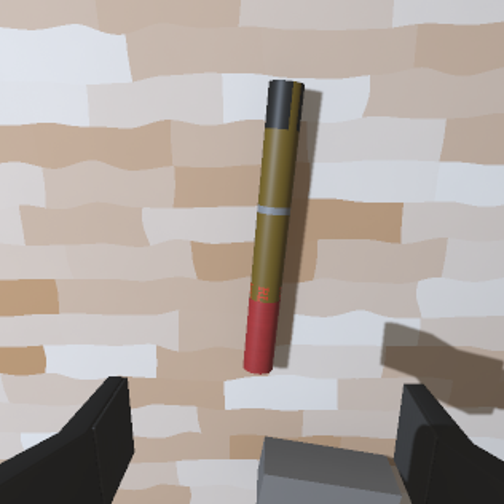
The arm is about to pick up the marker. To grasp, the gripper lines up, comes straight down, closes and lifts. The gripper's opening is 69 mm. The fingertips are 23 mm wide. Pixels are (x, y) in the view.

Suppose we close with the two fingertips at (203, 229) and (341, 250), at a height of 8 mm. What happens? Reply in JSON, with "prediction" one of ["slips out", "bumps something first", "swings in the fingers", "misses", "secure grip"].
{"prediction": "secure grip"}
